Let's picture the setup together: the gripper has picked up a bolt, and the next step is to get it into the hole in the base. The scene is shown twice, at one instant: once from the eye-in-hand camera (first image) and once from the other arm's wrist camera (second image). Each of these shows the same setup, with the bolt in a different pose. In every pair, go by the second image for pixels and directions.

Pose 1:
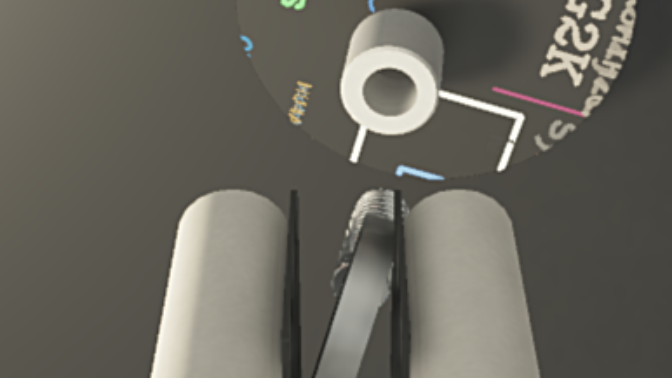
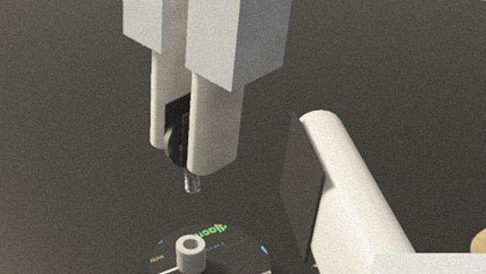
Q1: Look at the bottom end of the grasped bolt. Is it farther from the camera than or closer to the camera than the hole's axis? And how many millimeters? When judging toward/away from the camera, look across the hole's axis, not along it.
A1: 0.6 mm closer
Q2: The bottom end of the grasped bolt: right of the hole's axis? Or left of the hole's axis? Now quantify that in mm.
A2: 1.6 mm right
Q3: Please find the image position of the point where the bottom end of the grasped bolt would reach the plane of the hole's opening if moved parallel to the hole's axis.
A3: [194, 245]
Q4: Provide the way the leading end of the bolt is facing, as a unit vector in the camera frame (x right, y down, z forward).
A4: [0.09, 0.91, 0.40]
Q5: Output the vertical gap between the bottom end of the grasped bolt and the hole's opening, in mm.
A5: 28.9

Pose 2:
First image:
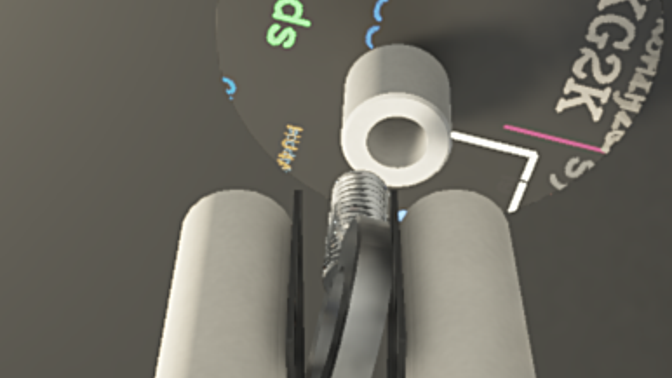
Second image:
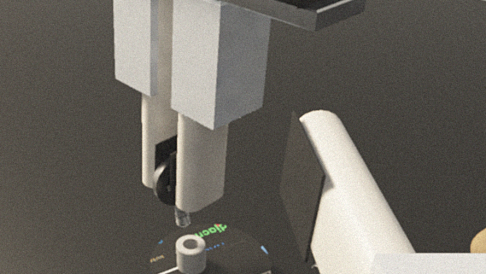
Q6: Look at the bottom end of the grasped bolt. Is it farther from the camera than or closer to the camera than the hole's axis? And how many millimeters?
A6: 2.6 mm farther
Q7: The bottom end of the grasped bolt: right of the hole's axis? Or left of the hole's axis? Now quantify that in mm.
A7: 2.7 mm left
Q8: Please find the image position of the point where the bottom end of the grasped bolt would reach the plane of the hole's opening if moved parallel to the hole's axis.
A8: [184, 240]
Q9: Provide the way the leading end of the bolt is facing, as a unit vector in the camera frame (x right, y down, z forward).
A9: [0.14, 0.87, 0.47]
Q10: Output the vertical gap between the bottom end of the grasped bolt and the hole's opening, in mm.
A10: 9.3

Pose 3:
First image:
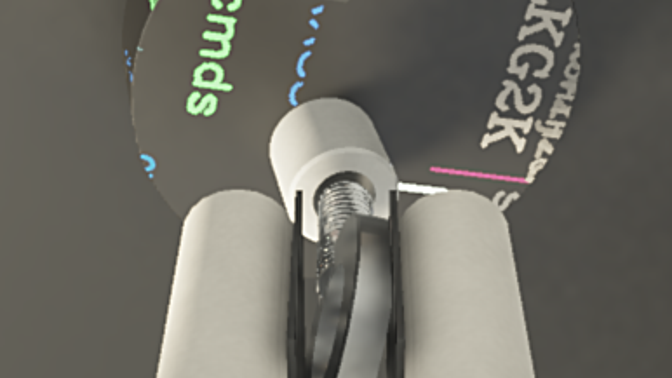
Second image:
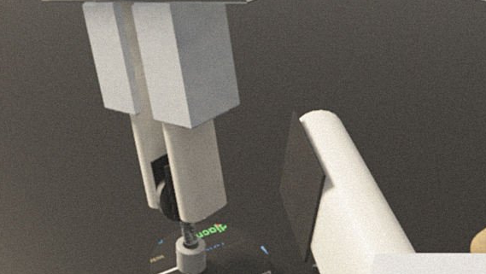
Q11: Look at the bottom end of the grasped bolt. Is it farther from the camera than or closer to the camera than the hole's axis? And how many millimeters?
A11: 0.2 mm farther
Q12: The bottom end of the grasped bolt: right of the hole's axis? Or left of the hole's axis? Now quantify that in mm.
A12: 0.1 mm right
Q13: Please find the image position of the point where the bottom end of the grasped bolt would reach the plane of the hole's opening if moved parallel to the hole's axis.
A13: [190, 243]
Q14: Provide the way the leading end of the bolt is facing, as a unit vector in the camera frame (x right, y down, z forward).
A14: [0.20, 0.93, 0.31]
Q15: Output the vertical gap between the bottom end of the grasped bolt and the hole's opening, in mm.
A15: 1.3

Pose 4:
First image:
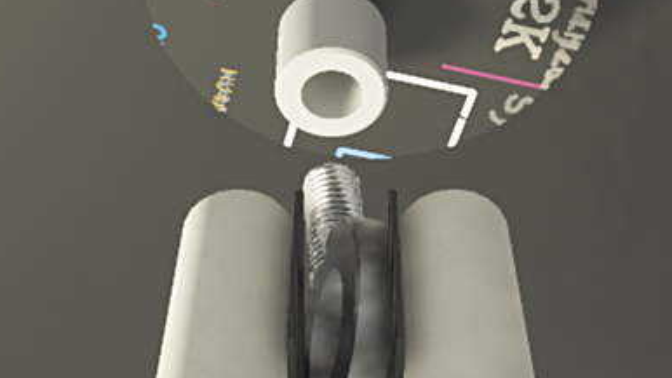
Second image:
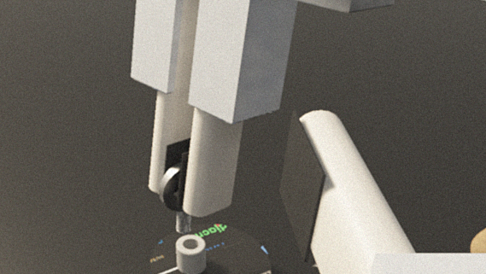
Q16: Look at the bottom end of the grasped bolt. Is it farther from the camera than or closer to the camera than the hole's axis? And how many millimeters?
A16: 2.6 mm closer
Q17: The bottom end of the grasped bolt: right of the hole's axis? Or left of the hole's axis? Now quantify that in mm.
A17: 2.8 mm left
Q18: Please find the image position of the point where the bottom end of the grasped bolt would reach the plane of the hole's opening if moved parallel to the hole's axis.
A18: [184, 248]
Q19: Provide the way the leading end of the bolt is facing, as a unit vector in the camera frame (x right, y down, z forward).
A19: [0.01, 0.87, 0.49]
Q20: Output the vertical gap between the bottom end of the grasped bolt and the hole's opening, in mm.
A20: 10.2

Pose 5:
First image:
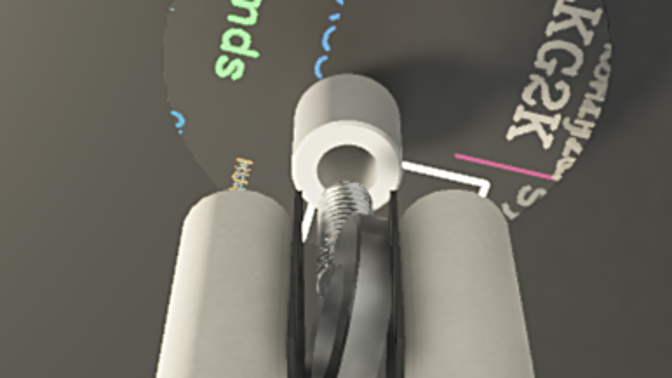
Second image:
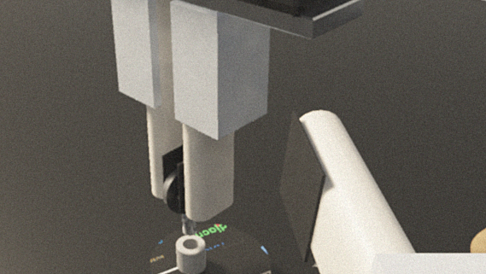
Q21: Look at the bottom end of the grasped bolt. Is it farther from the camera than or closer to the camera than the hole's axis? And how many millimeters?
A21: 0.1 mm farther
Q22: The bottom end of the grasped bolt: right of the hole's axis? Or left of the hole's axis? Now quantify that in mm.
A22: 0.2 mm left
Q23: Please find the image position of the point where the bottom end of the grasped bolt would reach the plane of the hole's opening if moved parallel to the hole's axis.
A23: [190, 243]
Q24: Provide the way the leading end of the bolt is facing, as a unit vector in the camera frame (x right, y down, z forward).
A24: [0.08, 0.88, 0.47]
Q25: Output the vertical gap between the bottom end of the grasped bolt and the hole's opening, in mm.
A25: 6.7

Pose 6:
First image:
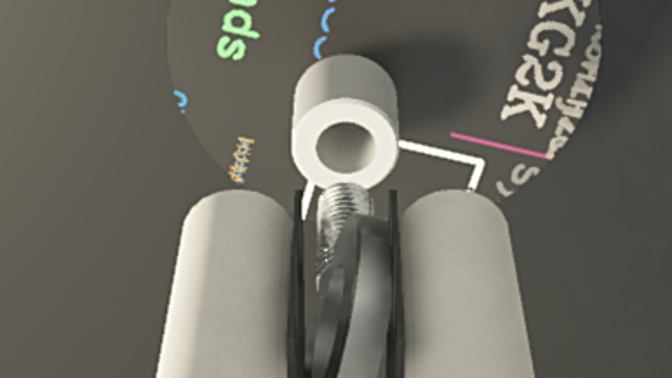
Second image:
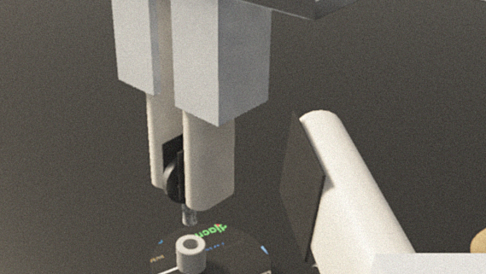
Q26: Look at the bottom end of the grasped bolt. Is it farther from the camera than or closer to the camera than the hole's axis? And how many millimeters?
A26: 0.0 mm
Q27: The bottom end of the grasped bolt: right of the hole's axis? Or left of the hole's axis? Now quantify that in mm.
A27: 0.0 mm
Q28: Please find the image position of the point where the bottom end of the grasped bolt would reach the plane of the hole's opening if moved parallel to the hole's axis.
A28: [190, 244]
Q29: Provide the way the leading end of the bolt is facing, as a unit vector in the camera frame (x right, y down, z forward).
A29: [0.08, 0.88, 0.47]
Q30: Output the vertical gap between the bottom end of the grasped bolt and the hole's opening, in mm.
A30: 11.9
